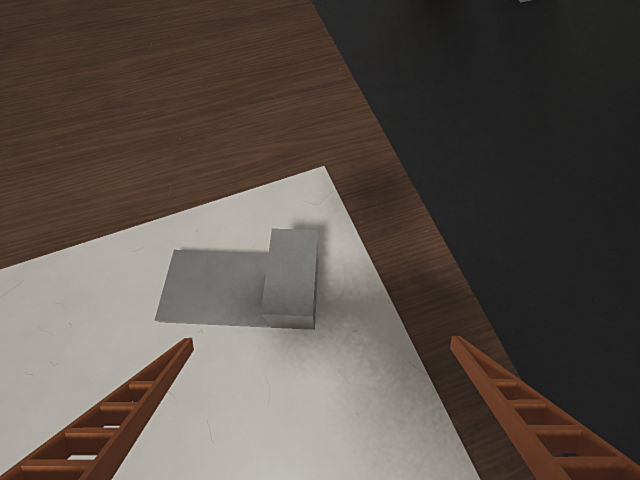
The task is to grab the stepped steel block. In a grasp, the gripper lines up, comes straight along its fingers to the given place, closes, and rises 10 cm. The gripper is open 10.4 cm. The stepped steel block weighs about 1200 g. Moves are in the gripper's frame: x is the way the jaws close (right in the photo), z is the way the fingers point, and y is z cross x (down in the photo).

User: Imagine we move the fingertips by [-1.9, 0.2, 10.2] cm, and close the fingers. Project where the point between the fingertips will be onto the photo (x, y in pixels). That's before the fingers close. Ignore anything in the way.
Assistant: [296, 262]

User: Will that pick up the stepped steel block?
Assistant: Yes.

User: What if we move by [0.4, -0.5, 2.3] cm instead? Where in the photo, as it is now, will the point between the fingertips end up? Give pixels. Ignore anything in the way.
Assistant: [330, 304]

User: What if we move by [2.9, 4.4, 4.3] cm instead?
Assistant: [371, 364]
